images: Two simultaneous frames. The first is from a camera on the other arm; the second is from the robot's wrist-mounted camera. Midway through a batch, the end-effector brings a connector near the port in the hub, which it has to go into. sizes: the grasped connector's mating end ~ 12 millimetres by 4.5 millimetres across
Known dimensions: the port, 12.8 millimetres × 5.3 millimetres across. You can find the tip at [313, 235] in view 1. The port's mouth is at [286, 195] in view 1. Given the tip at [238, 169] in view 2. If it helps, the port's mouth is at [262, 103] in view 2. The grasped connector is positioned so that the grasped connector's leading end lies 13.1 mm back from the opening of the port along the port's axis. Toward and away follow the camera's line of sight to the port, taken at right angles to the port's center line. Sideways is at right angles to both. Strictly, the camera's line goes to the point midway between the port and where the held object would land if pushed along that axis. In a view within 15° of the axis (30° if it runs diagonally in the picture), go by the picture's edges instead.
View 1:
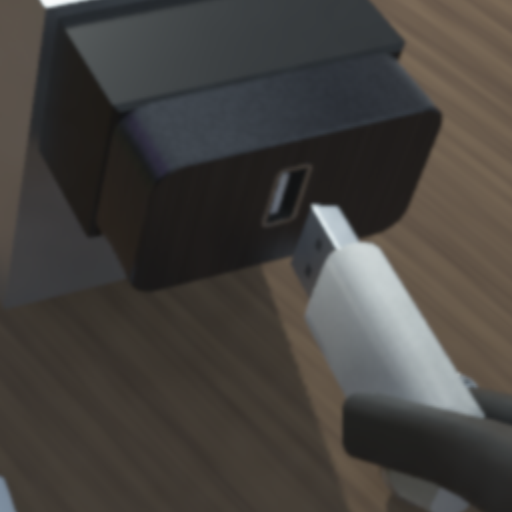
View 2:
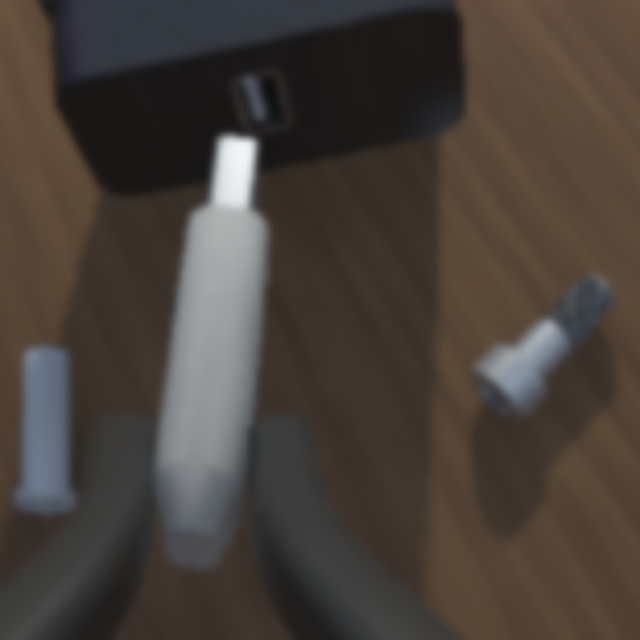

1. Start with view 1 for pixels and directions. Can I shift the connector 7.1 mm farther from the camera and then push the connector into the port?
Not yet. Tilt the connector's tail end 4 degrees right and 14 degrees farther from the camera, pivoting on its tip. Turn it 9 degrees counterclockwise, as seen from its tail end. Then make that move, and guide it straight in.
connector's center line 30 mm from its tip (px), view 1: [390, 370]
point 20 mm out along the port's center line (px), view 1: [349, 285]
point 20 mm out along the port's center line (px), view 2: [283, 231]
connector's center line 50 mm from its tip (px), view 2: [193, 536]
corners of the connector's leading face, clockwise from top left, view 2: [219, 137], [255, 139], [256, 199], [222, 197]
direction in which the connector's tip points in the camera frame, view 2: [0.11, -0.75, 0.65]
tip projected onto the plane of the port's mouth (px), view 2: [225, 86]
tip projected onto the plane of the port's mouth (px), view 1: [272, 177]

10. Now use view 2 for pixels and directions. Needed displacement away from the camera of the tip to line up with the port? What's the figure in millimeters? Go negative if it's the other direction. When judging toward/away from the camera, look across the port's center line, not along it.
5.5

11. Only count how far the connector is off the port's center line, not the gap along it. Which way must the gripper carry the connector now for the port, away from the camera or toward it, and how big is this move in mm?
Away from the camera, 5.5 mm.
